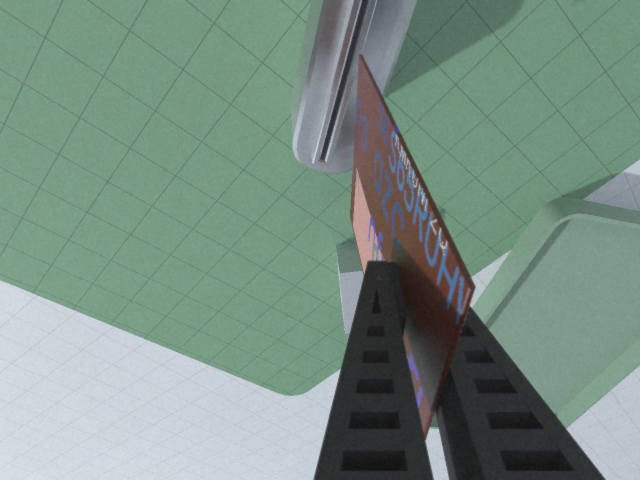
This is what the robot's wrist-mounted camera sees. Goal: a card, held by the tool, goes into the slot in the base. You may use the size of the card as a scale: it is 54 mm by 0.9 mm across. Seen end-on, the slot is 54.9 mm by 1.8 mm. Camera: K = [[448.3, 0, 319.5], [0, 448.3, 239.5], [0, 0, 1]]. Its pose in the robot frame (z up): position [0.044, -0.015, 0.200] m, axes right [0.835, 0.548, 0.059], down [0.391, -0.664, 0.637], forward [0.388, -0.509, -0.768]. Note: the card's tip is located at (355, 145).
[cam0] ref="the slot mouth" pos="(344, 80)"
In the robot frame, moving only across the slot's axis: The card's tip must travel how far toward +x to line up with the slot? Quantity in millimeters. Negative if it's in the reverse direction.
-12

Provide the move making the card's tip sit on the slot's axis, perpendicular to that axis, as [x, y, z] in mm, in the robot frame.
[-12.0, 12.6, 0.0]

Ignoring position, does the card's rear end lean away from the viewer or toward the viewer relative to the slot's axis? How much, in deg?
1.0° away

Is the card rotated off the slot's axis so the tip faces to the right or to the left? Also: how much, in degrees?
1.5° left

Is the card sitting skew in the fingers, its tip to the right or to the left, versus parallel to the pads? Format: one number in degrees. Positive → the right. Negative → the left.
-5.1

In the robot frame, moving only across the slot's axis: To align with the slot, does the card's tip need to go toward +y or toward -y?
+y

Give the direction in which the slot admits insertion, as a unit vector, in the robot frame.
[0.00, 0.00, -1.00]

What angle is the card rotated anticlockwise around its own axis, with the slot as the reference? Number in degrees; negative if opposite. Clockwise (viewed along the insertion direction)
13.3

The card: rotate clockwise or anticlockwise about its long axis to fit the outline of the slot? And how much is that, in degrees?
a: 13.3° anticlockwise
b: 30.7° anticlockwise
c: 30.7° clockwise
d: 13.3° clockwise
d

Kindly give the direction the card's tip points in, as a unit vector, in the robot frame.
[-0.03, -0.01, -1.00]

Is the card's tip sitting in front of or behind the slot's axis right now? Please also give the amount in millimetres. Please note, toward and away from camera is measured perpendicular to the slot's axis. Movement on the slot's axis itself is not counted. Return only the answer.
17 mm behind

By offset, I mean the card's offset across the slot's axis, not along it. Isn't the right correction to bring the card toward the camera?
Yes
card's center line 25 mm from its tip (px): (369, 191)
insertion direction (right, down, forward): [-0.06, -0.64, 0.77]
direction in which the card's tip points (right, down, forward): [-0.09, -0.64, 0.76]
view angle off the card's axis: 29.9°
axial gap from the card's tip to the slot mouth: 8 mm
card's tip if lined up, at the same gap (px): (347, 90)
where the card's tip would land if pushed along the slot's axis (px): (352, 133)
